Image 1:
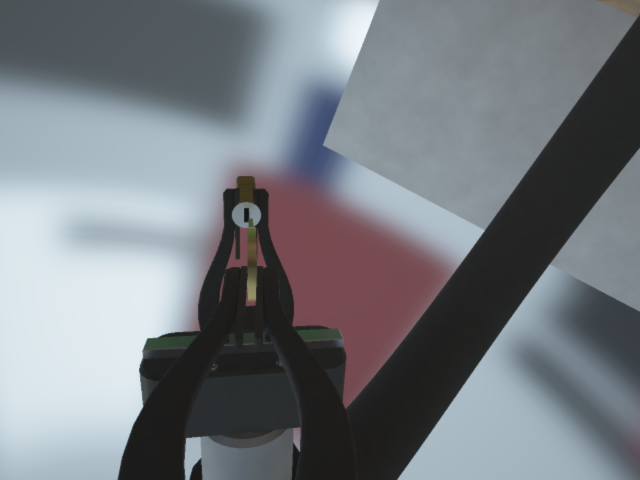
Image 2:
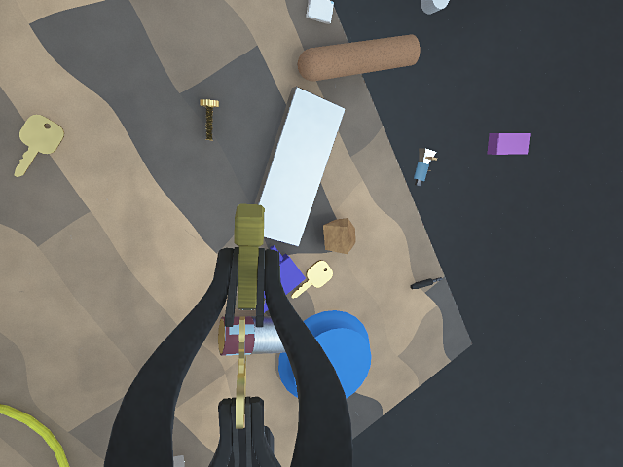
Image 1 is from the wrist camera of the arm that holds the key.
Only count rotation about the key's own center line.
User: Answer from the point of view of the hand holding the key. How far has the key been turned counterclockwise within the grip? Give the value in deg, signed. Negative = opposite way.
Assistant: +0.1
